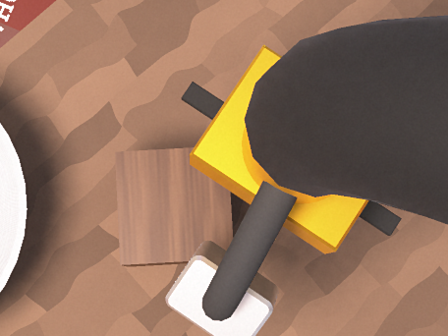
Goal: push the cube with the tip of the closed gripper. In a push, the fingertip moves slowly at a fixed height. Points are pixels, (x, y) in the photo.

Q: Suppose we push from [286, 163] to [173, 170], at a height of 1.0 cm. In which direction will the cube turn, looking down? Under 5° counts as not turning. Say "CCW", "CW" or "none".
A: CCW
